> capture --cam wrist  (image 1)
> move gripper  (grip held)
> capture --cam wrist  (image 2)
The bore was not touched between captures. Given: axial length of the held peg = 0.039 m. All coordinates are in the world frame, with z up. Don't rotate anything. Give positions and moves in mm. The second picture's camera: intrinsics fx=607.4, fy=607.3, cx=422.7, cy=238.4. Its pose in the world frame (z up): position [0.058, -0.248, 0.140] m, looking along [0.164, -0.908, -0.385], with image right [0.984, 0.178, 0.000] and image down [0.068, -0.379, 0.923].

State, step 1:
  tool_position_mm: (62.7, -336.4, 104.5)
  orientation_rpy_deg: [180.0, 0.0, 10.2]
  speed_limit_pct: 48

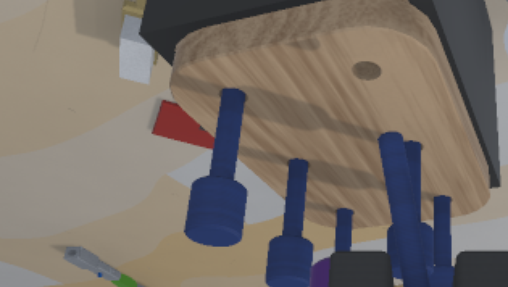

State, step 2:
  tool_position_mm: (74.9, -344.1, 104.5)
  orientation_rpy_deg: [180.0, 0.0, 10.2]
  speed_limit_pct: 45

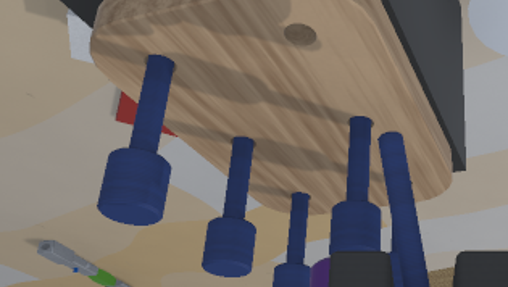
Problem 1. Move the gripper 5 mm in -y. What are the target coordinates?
(74.9, -349.1, 104.5)
